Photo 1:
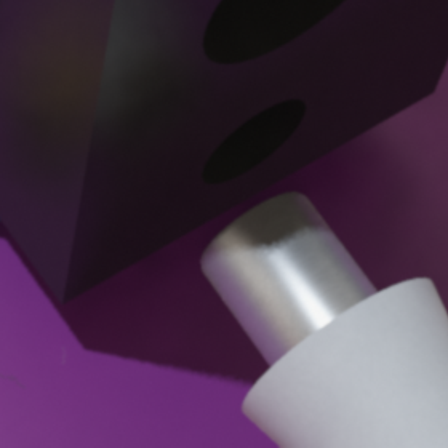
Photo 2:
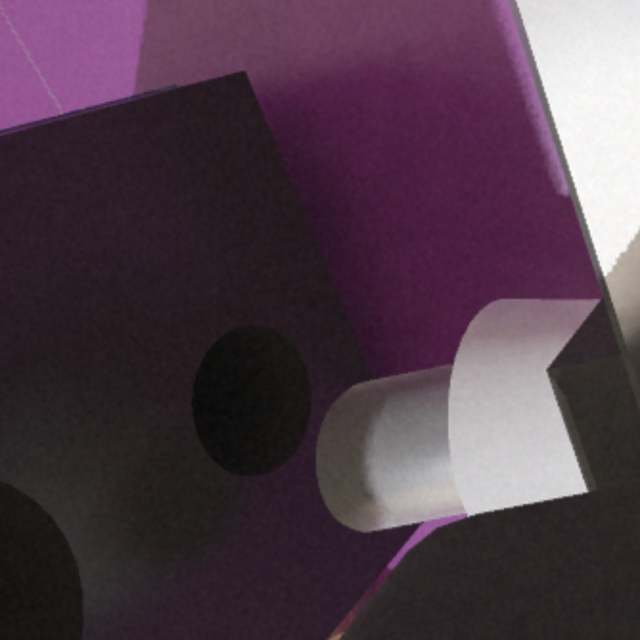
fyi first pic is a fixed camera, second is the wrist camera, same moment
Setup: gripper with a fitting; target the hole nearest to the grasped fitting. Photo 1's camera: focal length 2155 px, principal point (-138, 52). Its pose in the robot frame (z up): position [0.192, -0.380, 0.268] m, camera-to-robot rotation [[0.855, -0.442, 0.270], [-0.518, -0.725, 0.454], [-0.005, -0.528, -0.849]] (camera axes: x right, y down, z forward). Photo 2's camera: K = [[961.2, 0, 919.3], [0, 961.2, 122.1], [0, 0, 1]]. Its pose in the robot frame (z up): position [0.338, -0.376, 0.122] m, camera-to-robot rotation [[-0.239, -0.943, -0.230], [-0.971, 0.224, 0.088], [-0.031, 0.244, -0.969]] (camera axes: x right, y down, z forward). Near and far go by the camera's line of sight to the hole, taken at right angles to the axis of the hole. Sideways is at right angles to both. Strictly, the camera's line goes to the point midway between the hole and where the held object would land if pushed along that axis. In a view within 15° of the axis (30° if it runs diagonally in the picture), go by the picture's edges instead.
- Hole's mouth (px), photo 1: (254, 142)
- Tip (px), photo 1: (251, 230)
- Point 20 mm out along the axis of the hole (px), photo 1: (351, 263)
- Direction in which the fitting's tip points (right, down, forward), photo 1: [-0.50, -0.75, 0.44]
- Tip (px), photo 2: (364, 456)
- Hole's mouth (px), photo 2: (256, 399)
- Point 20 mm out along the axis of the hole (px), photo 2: (425, 362)
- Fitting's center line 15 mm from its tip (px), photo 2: (495, 429)
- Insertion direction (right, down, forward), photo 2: [-0.97, 0.22, 0.09]
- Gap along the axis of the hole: 10 mm
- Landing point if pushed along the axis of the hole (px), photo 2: (276, 474)
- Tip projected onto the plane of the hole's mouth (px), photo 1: (201, 166)
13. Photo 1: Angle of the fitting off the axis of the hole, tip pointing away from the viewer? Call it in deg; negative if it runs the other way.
-1
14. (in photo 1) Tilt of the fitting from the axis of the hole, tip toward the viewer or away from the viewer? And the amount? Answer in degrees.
1 degree toward
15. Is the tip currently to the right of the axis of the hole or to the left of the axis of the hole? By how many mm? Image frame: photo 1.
7 mm left
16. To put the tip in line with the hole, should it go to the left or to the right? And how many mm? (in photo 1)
7 mm right
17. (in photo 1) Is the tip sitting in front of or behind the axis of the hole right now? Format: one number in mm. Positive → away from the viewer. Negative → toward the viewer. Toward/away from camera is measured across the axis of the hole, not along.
-5
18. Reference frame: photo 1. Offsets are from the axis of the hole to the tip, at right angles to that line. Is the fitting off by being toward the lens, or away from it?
Toward the lens, 5 mm.
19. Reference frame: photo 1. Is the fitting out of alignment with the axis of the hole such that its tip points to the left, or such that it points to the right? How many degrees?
2 degrees right
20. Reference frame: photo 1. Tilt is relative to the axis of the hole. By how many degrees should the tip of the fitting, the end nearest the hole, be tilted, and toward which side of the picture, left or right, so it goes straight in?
2° to the left
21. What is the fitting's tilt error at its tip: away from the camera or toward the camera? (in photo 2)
The tip is off by 2° toward the camera.
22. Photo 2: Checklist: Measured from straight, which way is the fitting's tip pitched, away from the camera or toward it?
The tip is pitched 2° toward the camera.
